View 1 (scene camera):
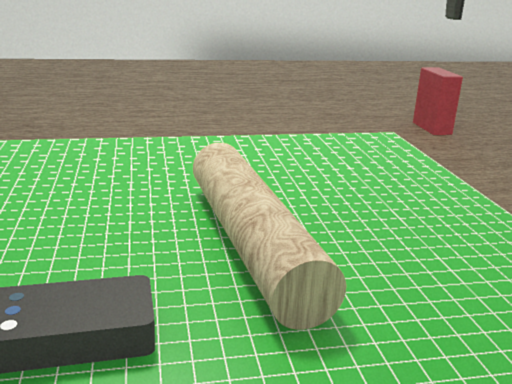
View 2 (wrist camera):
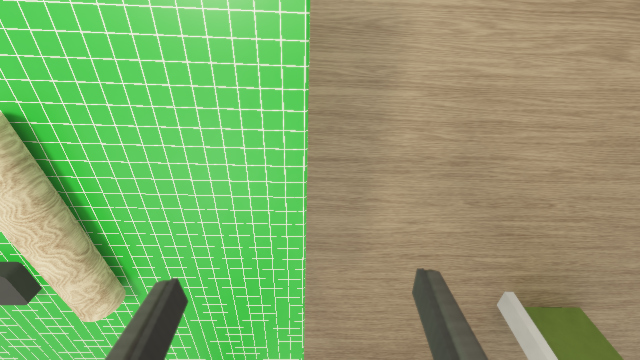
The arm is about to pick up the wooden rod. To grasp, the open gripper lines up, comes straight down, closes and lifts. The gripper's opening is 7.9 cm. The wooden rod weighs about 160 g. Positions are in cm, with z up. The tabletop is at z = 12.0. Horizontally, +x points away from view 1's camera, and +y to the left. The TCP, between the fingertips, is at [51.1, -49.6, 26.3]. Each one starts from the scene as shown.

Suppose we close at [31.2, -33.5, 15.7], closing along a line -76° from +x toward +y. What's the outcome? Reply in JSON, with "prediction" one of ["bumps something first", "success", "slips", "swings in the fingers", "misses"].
{"prediction": "slips"}

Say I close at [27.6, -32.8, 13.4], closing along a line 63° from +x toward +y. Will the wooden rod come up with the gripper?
No.

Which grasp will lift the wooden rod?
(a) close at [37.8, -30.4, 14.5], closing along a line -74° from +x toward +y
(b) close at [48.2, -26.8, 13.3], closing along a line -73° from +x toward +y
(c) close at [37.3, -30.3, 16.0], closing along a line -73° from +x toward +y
(a)

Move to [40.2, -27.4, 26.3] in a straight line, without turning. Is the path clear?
Yes.

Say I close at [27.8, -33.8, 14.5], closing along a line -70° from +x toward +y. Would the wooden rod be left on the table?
Yes.

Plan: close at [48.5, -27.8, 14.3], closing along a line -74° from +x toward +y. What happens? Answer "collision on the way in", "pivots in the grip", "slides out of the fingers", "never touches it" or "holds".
never touches it
